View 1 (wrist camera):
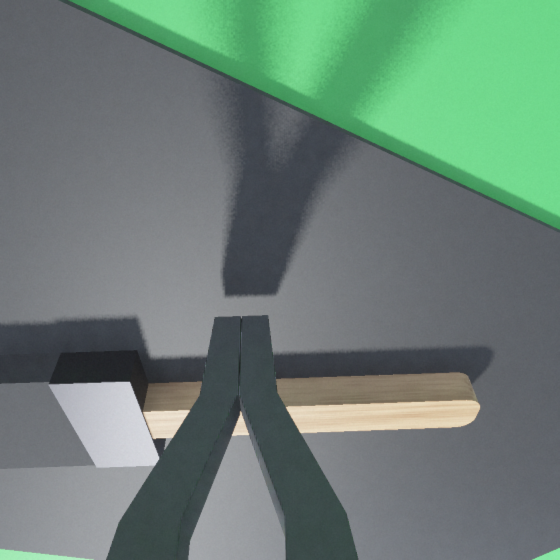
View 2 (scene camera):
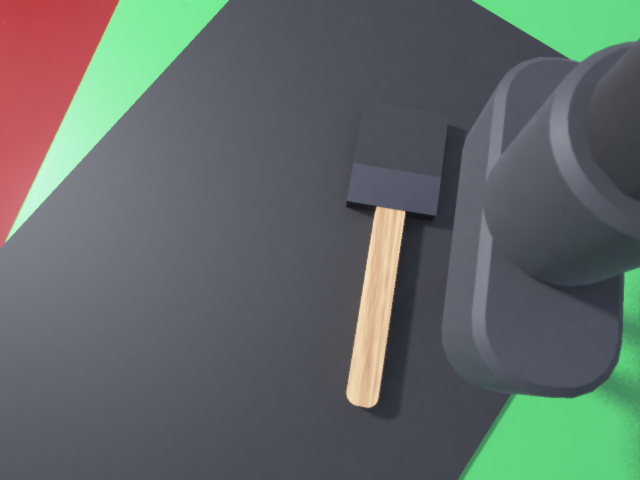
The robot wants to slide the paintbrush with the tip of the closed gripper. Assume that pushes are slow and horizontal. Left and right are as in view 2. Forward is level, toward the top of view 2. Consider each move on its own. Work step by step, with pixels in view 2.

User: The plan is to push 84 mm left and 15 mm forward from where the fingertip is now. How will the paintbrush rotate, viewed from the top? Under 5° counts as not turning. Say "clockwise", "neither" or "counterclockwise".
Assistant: Center of mass: (389, 212)
Path: (457, 280) to (320, 257)
Looking along the push, its line passes 37 mm left of the center of mass.
Pushing on the left turns it clockwise.
Answer: clockwise

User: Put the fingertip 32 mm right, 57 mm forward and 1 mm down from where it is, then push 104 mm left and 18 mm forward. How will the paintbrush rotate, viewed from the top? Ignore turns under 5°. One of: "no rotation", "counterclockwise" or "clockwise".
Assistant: Center of mass: (389, 212)
Path: (501, 193) to (339, 167)
Looking along the push, its line passes 25 mm right of the center of mass.
Pushing on the right turns it counterclockwise.
Answer: counterclockwise

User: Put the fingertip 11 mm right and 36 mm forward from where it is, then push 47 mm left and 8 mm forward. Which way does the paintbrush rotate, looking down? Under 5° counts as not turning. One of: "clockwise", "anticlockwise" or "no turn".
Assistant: Center of mass: (389, 212)
Path: (471, 224) to (396, 211)
The line of the push goes through the center of mass.
That leaves almost no lever to turn it.
Answer: no turn

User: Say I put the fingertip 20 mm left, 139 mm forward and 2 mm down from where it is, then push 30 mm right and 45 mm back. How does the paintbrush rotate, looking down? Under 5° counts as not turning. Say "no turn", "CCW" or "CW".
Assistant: Center of mass: (389, 212)
Path: (413, 80) to (462, 141)
Looking along the push, its line passes 69 mm left of the center of mass.
Pushing on the left turns it clockwise.
Answer: CW

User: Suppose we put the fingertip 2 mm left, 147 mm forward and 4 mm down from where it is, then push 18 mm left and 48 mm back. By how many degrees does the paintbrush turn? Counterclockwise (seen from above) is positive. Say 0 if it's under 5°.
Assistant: Center of mass: (389, 212)
Path: (438, 72) to (415, 135)
Looking along the push, its line passes 1 mm right of the center of mass.
That leaves almost no lever to turn it.
Answer: 0

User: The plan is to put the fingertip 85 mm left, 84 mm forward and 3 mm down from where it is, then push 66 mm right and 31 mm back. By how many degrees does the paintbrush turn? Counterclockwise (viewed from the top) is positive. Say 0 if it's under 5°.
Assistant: Center of mass: (389, 212)
Path: (319, 156) to (421, 200)
Looking along the push, its line passes 17 mm left of the center of mass.
Pushing on the left turns it clockwise.
Answer: -19
